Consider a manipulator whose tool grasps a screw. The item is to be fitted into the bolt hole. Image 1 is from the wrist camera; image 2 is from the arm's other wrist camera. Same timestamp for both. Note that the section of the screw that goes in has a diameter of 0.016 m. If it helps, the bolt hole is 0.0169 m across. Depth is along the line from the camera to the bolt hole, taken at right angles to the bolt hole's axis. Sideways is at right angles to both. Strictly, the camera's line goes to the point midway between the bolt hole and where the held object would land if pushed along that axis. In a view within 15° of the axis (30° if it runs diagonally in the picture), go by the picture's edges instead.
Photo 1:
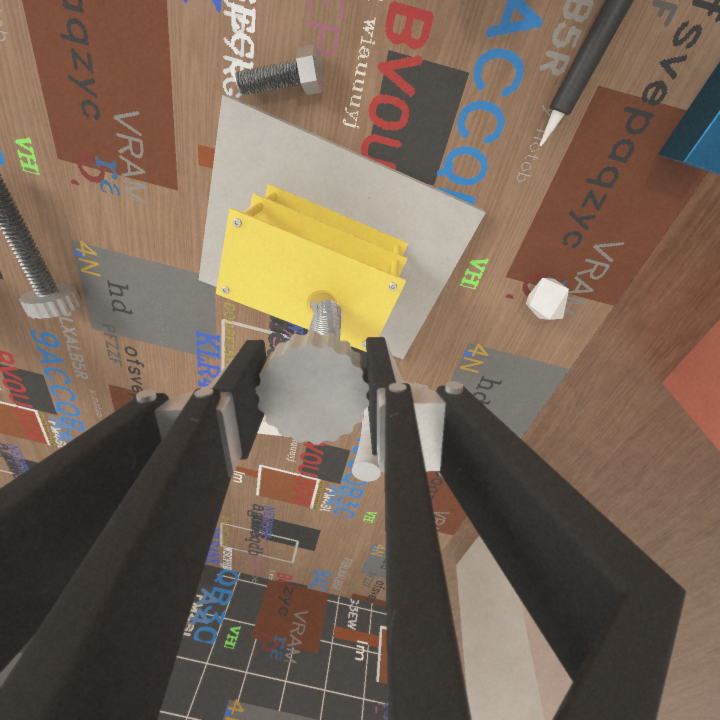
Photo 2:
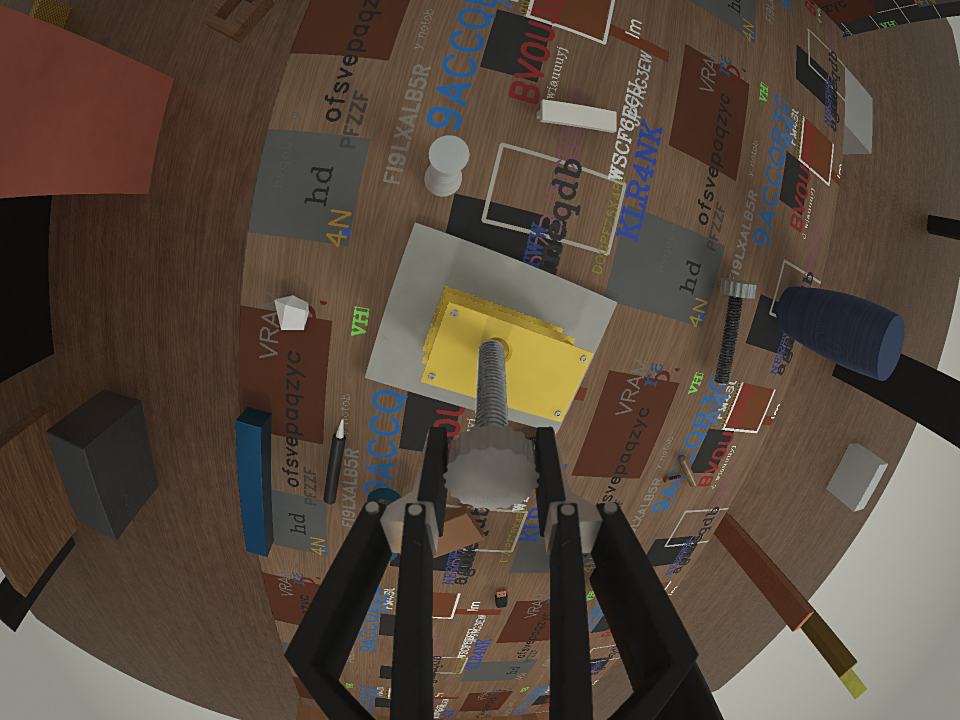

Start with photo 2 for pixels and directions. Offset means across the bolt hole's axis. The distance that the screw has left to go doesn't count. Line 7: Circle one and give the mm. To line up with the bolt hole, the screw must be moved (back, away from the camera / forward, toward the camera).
Back, away from the camera, 3.1 mm
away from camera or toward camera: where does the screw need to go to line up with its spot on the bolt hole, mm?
away from camera, 3.1 mm
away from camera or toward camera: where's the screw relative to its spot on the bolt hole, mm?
toward camera, 3.1 mm
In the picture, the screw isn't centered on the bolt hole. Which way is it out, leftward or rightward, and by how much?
Leftward, 2.2 mm
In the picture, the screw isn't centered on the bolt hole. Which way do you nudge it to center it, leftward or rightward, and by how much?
Rightward, 2.2 mm
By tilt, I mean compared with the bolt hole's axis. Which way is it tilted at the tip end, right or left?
right
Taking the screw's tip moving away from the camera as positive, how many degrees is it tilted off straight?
-7°
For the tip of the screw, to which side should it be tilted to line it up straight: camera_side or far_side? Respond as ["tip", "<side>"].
["tip", "far_side"]
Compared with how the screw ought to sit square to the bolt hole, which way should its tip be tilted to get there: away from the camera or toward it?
Away from the camera
